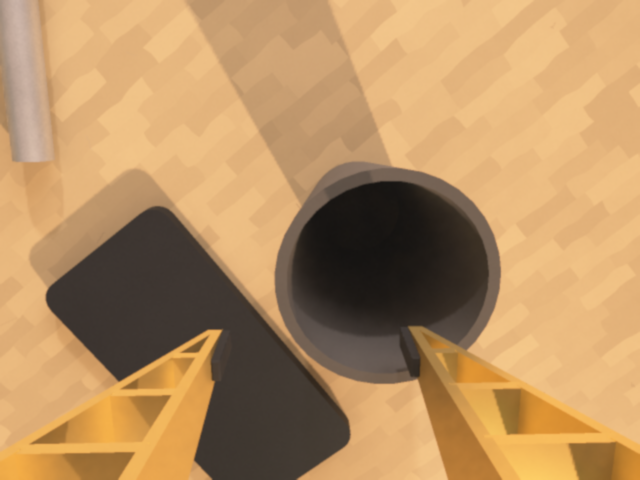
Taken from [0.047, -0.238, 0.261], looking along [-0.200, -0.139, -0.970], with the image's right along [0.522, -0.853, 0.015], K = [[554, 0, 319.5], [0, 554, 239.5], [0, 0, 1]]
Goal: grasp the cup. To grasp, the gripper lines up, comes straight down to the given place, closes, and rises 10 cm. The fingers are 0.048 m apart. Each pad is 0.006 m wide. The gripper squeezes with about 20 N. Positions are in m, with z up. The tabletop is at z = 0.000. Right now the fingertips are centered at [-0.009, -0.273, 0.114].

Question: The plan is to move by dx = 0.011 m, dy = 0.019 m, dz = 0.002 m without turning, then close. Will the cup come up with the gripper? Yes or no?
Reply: No
